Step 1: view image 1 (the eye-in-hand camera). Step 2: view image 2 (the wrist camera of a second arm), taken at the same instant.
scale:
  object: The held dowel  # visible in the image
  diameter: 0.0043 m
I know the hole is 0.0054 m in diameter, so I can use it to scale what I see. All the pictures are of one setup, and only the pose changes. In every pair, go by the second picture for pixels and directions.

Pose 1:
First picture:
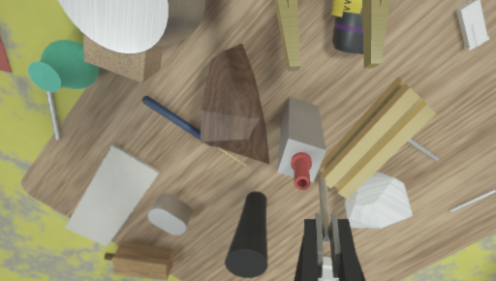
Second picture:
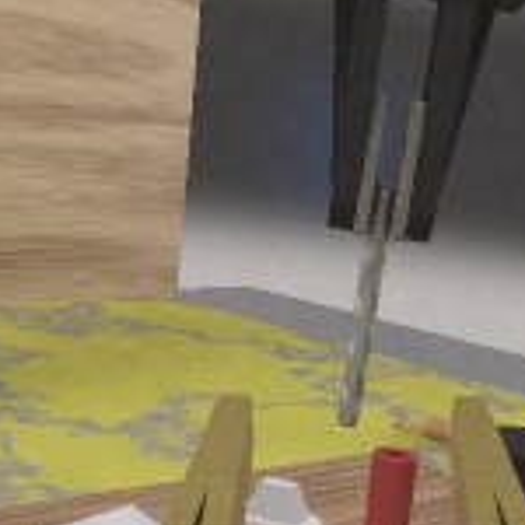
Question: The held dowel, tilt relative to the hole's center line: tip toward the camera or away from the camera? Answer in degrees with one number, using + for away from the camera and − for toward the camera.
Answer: -0.2
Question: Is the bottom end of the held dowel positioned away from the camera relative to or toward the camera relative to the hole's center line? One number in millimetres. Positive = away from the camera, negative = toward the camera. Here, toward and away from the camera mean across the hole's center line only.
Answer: -6.4
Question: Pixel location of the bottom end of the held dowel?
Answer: (347, 424)
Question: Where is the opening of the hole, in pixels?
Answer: (396, 452)
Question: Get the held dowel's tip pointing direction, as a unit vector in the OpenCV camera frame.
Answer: [-0.16, 0.96, 0.22]

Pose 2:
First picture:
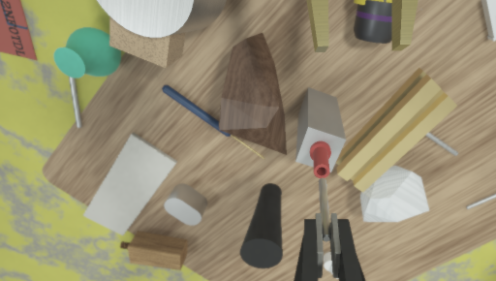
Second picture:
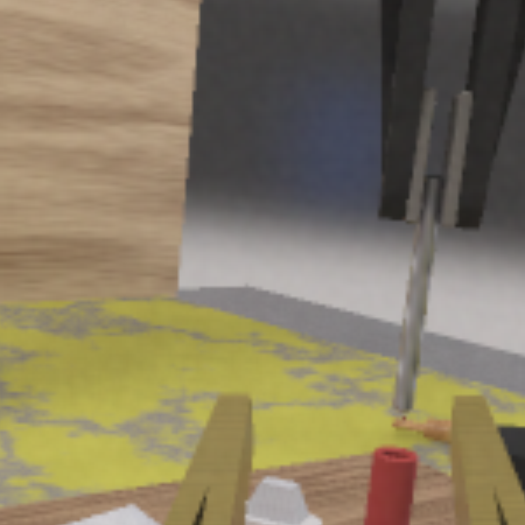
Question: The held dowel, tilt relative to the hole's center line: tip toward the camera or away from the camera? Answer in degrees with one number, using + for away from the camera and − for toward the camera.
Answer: 0.0
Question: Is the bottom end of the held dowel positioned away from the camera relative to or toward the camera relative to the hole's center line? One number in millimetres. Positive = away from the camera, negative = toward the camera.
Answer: 0.0
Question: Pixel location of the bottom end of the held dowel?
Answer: (402, 410)
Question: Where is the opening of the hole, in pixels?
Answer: (396, 452)
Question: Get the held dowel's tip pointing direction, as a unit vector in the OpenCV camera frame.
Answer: [-0.12, 0.97, 0.23]

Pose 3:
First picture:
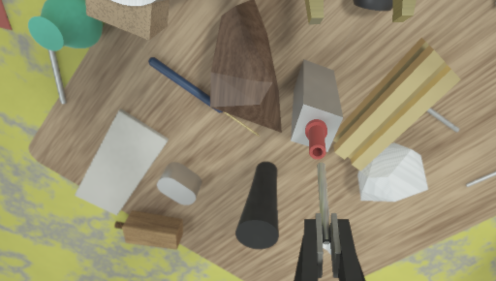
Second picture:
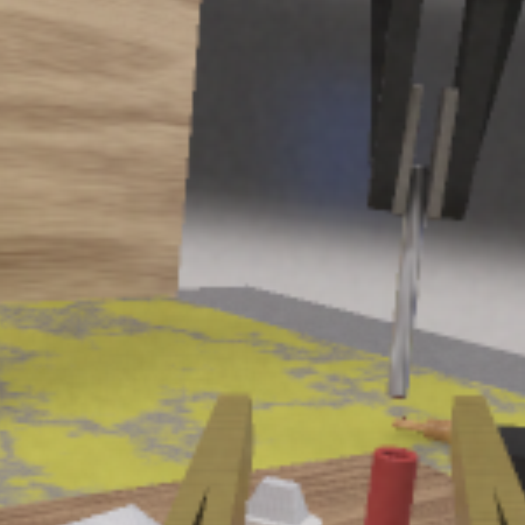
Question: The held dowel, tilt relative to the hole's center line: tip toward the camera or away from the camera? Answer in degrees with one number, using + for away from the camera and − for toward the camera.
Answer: -12.1
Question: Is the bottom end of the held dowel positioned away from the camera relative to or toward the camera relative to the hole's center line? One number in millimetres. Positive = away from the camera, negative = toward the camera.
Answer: -0.1
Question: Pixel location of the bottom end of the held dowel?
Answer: (396, 399)
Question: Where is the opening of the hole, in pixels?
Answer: (396, 452)
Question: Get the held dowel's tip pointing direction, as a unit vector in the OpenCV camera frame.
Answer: [-0.10, 1.00, 0.02]

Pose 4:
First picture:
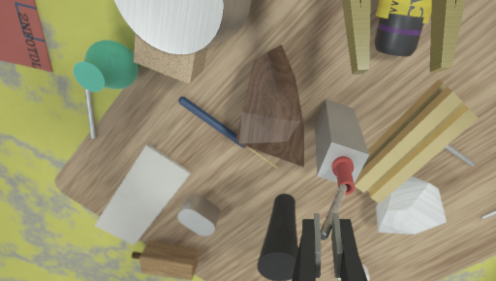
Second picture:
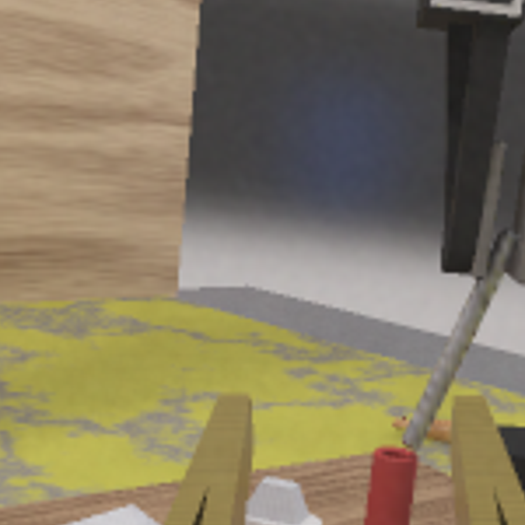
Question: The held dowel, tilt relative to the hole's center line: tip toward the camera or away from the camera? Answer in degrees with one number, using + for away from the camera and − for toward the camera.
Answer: +3.2
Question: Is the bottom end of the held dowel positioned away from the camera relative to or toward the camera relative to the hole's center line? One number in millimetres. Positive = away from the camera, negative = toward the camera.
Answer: -2.5
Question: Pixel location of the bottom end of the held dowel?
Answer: (409, 445)
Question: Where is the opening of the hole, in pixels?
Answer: (396, 452)
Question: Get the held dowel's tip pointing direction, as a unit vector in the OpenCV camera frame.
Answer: [-0.39, 0.87, 0.29]
